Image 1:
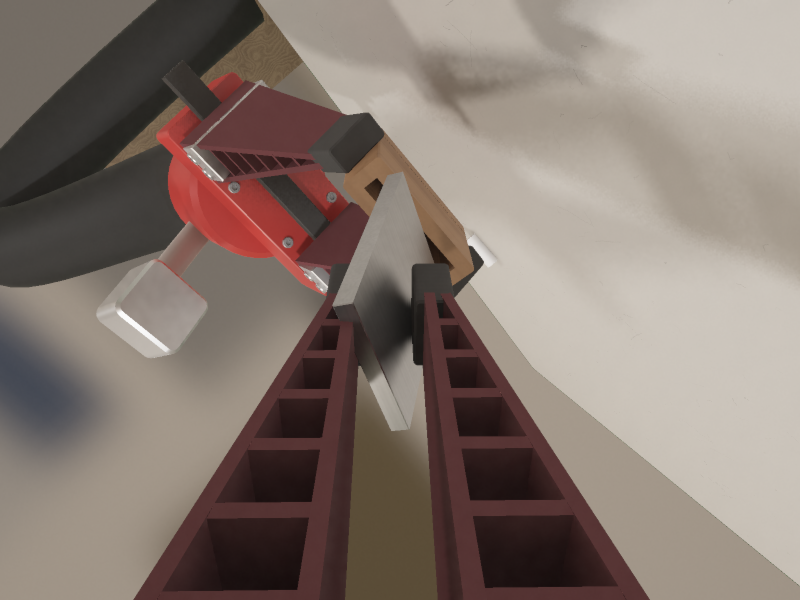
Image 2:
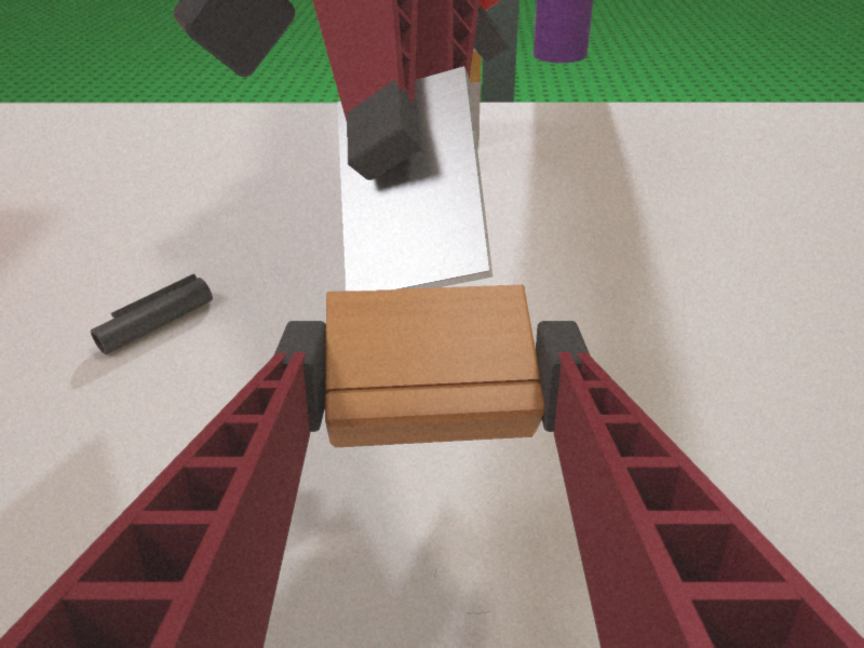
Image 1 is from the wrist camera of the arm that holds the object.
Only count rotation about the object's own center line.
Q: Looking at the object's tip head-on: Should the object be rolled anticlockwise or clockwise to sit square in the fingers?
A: anticlockwise
